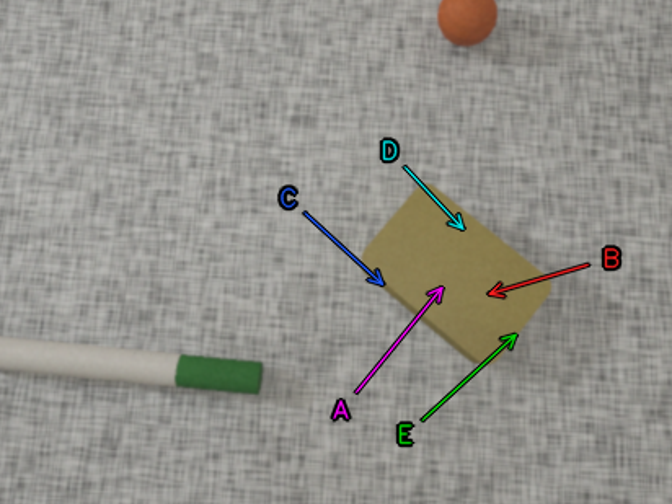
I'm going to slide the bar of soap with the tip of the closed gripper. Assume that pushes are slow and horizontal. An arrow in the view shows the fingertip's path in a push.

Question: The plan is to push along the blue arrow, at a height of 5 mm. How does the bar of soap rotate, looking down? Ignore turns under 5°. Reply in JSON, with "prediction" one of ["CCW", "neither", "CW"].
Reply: {"prediction": "CCW"}
